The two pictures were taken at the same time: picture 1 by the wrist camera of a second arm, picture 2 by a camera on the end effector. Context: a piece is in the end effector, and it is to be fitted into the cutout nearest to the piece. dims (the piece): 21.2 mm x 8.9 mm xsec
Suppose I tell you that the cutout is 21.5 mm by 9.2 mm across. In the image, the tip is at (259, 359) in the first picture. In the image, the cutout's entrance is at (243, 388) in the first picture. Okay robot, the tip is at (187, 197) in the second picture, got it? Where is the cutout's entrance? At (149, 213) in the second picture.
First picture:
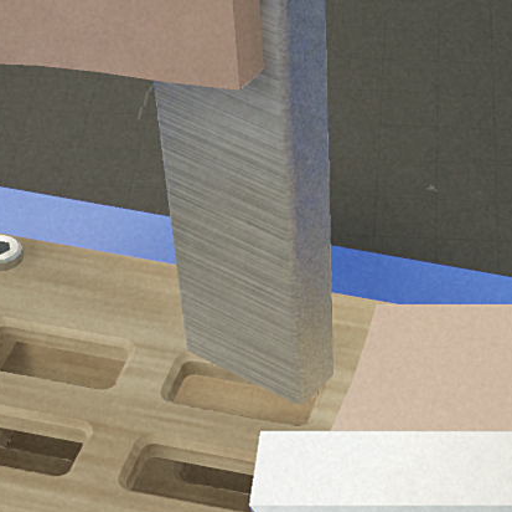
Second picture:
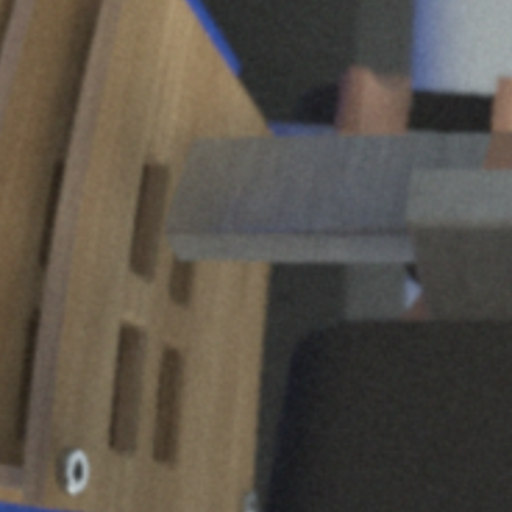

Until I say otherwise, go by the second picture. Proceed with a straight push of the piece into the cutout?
Not yet. Roll the piece 20 degrees anticlockwise, as seen from its rear end. Shift the piece 2.7 mm toward the bottom of the picture and 1.0 mm toward the viewer. Then slide it straight in.
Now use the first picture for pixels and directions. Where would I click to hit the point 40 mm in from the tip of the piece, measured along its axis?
(242, 128)
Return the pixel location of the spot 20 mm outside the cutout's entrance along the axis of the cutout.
(234, 286)
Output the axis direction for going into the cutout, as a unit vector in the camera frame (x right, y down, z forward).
[-0.07, 0.66, 0.75]
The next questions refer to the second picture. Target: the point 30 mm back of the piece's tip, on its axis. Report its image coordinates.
(355, 196)
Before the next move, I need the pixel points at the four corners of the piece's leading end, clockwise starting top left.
(195, 134), (209, 168), (179, 263), (162, 230)
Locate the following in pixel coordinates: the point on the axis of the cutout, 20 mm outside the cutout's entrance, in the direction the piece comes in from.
(257, 213)
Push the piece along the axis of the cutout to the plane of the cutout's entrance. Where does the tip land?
(152, 197)
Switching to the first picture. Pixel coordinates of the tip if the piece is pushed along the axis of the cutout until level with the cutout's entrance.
(262, 391)
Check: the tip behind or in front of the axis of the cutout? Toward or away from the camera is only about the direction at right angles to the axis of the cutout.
in front
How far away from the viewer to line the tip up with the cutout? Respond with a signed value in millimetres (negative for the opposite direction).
1.0
